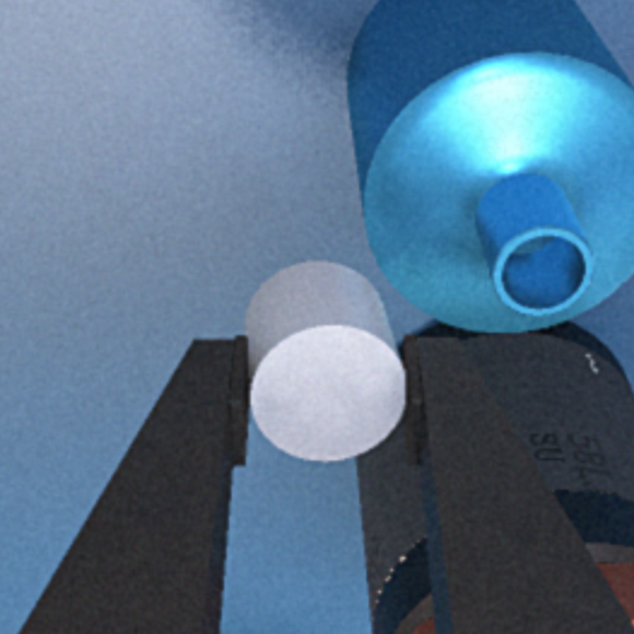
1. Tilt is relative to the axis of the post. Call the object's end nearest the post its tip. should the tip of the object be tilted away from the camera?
no
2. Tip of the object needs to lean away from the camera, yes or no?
No
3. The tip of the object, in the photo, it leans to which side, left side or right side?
left
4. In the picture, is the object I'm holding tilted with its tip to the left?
Yes
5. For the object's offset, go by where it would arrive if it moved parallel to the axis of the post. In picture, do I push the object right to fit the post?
Yes
